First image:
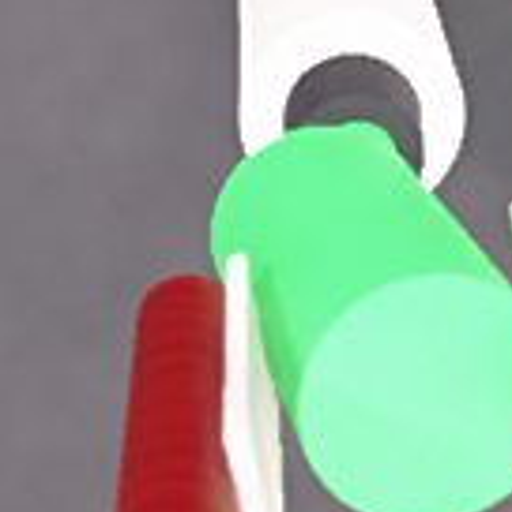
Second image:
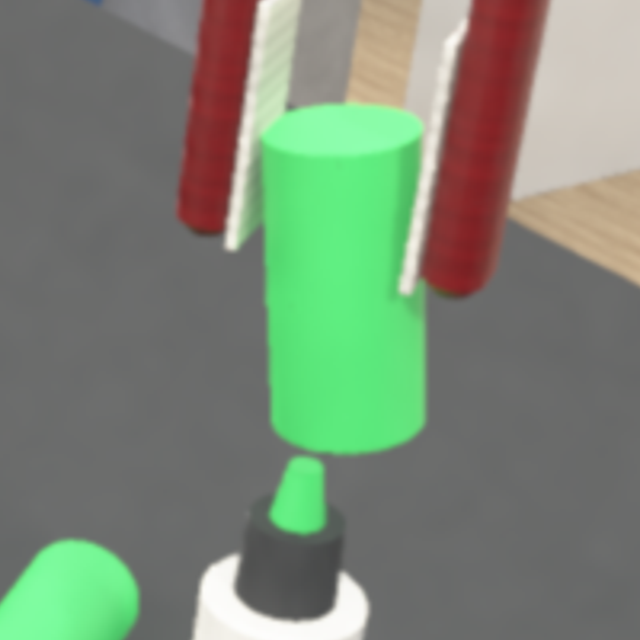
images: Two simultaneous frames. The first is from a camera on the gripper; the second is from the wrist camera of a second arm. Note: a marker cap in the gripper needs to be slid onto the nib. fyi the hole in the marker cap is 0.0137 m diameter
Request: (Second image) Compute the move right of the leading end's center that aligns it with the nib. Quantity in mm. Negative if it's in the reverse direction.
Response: -4.0
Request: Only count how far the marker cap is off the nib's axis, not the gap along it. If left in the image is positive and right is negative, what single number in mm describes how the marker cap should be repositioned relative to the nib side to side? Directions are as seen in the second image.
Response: +4.0 mm
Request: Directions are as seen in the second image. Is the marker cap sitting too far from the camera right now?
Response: No
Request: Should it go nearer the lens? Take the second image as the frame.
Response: No
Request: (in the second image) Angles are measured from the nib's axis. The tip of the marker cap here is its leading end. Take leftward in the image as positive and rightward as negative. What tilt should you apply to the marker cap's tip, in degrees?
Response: 10°
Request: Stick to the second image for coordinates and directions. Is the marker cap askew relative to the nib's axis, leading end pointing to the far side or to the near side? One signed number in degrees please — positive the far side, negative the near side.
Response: -2
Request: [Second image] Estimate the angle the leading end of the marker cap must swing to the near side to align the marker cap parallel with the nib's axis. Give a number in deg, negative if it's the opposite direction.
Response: -2
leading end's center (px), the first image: (318, 229)
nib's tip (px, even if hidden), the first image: (362, 187)
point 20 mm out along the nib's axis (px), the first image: (376, 278)
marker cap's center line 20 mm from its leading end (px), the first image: (375, 316)
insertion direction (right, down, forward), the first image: [0.02, -0.28, 0.96]
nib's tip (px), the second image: (306, 465)
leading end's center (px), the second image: (348, 421)
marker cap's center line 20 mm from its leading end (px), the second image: (344, 261)
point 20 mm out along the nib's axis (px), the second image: (331, 315)
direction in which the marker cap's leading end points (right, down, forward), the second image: [0.08, 0.90, 0.43]
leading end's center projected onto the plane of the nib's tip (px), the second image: (338, 474)
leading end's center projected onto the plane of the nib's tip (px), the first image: (315, 198)
